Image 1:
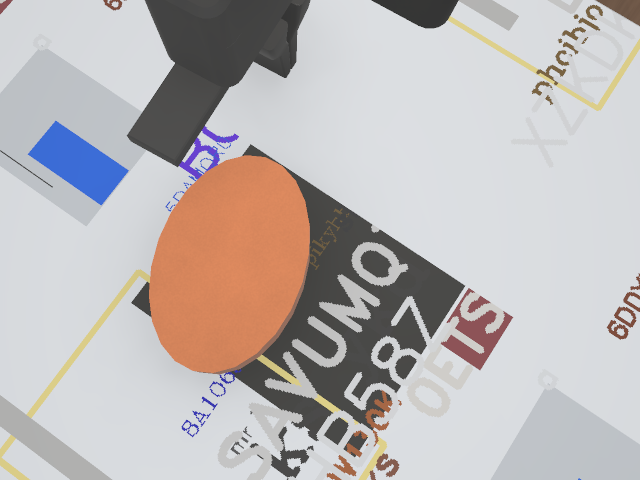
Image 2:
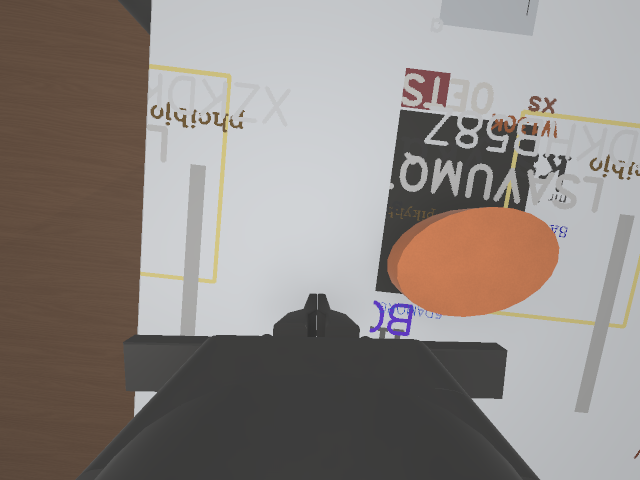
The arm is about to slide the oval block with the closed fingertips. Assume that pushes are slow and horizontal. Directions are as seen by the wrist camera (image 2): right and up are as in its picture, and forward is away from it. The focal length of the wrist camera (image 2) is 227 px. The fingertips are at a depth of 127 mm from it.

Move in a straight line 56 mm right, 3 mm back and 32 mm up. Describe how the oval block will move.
It slides, and turns clockwise by about 10° (seen from above).
